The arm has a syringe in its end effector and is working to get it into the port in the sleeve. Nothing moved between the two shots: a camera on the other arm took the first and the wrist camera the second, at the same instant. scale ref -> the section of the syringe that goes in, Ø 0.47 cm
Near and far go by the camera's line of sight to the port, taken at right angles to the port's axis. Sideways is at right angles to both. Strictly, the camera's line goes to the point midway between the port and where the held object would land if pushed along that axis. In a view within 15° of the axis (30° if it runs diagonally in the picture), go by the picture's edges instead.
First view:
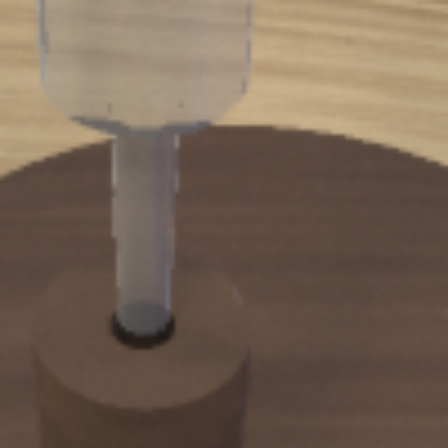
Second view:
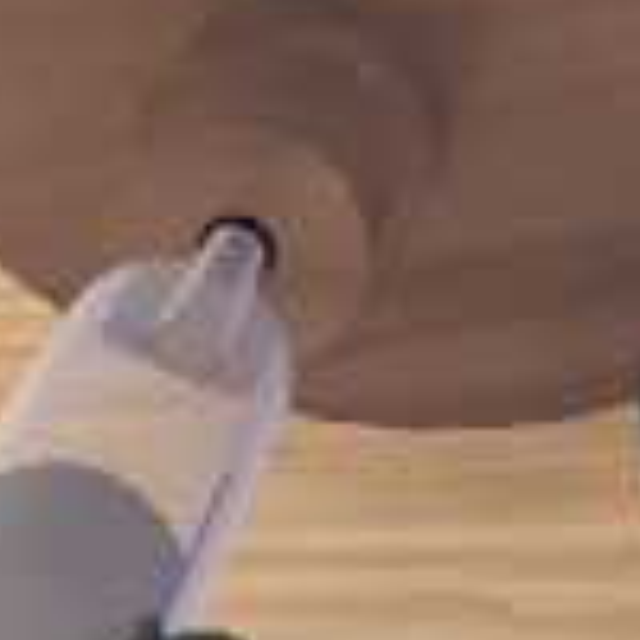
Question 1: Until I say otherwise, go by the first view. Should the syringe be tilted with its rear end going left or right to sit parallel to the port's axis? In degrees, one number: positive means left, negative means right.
0.0
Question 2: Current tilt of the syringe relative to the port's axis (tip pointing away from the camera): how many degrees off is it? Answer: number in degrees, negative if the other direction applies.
0.1
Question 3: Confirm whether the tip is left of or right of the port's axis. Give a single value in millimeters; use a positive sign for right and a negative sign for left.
0
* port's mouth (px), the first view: (142, 325)
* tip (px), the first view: (143, 316)
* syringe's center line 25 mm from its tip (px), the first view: (145, 55)
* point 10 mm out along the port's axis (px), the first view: (143, 230)
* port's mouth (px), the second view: (236, 251)
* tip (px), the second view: (235, 254)
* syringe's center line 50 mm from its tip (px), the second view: (84, 538)
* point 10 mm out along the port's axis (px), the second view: (211, 297)
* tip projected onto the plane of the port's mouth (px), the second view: (237, 250)
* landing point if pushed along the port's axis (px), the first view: (143, 324)
